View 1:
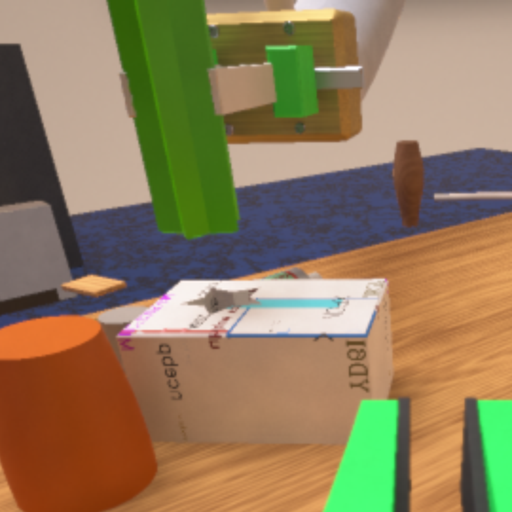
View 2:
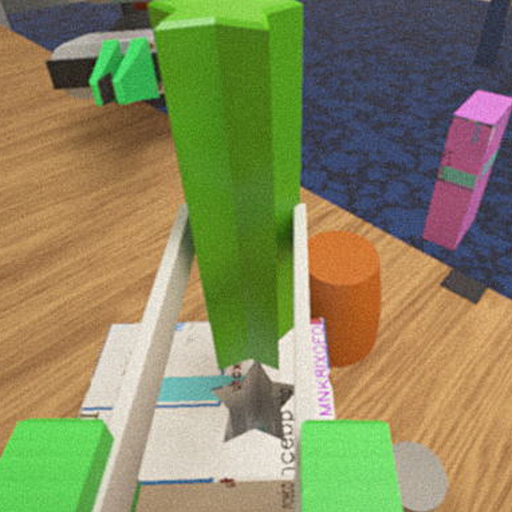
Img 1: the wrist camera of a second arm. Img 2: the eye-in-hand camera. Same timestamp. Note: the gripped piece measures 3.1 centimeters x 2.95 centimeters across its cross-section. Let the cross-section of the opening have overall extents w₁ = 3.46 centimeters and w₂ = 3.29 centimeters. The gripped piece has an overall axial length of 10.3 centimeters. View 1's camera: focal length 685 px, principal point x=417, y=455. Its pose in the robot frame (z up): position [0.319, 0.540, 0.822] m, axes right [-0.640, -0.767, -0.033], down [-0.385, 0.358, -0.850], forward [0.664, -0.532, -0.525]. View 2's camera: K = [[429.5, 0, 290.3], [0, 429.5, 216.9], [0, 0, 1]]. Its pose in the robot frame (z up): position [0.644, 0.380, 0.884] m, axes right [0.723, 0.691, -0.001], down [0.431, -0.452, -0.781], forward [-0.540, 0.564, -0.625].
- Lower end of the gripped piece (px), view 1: x=204, y=229
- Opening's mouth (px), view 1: x=224, y=299
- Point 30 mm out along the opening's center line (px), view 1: x=210, y=223
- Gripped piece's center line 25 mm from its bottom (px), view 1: x=190, y=158
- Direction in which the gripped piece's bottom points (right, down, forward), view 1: [0.03, 0.85, 0.53]
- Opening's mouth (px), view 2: x=255, y=401
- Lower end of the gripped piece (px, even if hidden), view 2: x=252, y=337
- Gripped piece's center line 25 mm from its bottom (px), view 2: x=247, y=287
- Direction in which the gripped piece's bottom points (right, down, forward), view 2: [0.00, 0.78, 0.62]
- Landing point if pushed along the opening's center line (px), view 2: x=256, y=383
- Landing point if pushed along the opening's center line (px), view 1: x=218, y=305
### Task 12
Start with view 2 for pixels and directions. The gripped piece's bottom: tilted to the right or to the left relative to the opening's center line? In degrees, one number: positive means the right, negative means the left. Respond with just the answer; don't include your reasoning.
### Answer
0
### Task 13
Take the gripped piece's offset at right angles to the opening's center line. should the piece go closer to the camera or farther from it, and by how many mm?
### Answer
closer to the camera, 6.9 mm
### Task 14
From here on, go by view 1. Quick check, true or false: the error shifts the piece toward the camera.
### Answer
True
